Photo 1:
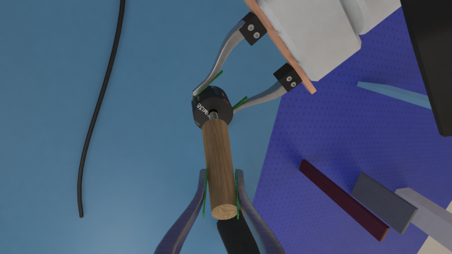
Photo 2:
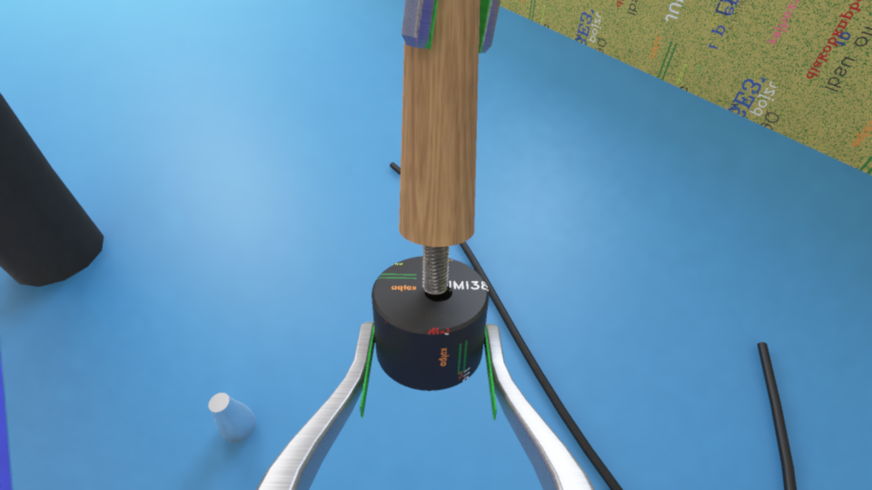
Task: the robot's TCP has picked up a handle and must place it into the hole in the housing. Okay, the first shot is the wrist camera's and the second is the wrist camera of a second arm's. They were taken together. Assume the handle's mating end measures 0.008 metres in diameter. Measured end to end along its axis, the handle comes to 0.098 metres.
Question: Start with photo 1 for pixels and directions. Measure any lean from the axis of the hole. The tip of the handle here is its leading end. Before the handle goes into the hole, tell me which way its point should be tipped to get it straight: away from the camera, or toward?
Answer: Away
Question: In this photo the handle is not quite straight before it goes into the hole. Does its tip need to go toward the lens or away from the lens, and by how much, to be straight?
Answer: Away from the lens, 2.9°
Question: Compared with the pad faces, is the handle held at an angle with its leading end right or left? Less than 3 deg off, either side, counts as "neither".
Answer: left
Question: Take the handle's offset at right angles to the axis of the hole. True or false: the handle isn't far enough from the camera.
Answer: False
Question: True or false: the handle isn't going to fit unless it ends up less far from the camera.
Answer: True
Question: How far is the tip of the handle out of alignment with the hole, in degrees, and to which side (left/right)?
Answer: 5.7 degrees, right
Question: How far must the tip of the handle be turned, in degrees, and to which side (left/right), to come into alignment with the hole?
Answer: 5.7 degrees, left
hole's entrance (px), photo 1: (213, 113)
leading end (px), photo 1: (213, 115)
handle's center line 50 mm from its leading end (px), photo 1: (217, 153)
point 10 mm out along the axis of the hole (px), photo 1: (214, 118)
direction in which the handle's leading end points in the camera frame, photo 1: [-0.10, -0.60, 0.79]
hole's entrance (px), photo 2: (438, 292)
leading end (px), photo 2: (435, 287)
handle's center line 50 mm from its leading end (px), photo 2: (439, 129)
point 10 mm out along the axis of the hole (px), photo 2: (439, 267)
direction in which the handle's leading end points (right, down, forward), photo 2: [-0.02, 0.88, 0.47]
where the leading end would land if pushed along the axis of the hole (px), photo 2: (435, 290)
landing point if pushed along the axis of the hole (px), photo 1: (213, 114)
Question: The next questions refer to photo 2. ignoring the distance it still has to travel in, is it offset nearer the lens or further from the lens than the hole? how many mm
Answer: further from the lens, 0.9 mm
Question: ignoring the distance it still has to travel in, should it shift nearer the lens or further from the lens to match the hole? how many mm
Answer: nearer the lens, 0.9 mm
